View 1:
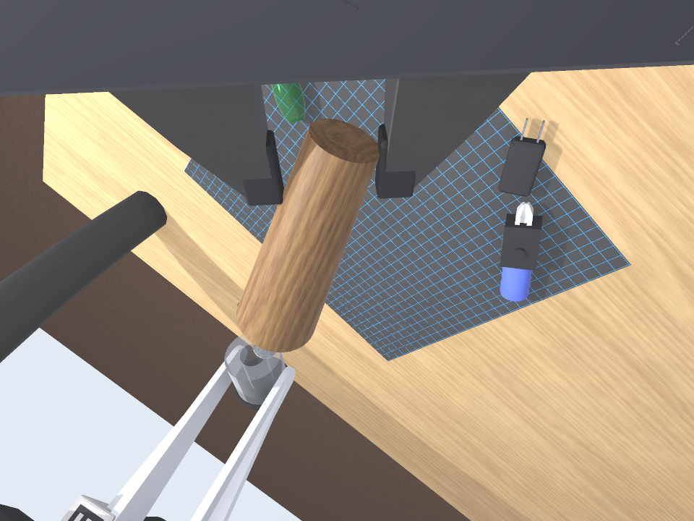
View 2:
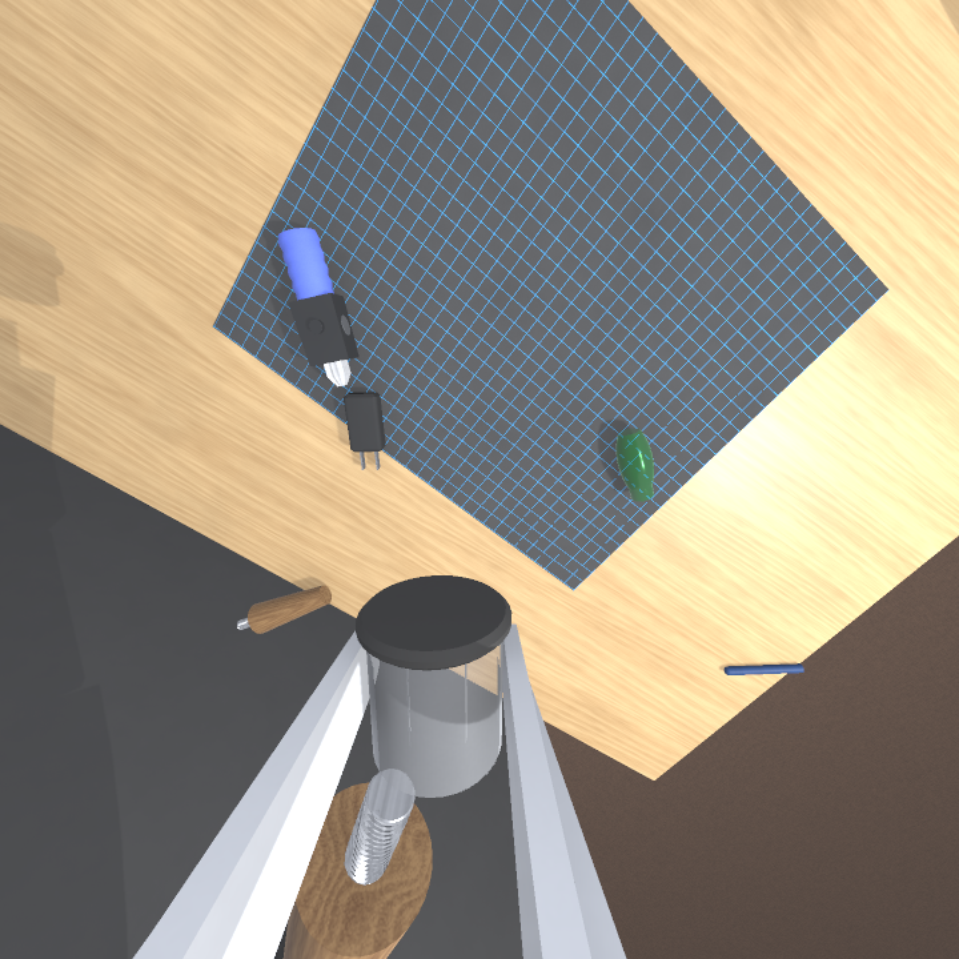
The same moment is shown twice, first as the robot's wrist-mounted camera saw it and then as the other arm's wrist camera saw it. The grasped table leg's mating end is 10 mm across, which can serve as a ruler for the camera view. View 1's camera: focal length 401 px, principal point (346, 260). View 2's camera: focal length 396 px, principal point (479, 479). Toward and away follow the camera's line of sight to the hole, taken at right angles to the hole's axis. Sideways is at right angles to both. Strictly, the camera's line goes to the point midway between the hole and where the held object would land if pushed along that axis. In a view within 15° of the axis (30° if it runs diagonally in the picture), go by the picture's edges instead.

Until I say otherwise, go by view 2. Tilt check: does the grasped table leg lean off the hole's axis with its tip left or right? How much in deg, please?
16° right
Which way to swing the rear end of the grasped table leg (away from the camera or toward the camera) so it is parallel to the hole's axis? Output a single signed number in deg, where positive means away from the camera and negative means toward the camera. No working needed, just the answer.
-13
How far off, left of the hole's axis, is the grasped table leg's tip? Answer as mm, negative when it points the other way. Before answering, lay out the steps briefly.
Tip at (391, 793), hole at (438, 734)
Gap along the axis ≈ 12.9 mm
Pushed straight in, it lands at (388, 738)
Its miss has a component of 50.3 px left
Scale that way ≈ 5.29 px/mm
Offset = 50.3 / 5.29 = 9.5 mm
So: +9.5
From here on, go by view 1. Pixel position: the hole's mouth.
(252, 354)
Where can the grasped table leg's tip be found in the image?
(264, 348)
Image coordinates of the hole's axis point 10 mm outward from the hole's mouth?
(248, 342)
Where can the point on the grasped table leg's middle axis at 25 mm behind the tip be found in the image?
(278, 314)
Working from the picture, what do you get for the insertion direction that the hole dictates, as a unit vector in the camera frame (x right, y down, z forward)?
[0.02, 0.68, 0.73]
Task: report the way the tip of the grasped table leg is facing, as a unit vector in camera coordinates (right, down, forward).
[-0.33, 0.66, 0.67]
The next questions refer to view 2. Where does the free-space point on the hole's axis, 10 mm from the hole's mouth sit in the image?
(439, 777)
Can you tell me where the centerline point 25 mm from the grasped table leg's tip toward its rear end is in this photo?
(365, 860)
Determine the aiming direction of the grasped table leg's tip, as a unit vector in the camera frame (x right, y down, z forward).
[0.31, -0.88, -0.36]
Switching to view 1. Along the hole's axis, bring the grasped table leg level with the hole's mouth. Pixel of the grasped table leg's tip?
(269, 364)
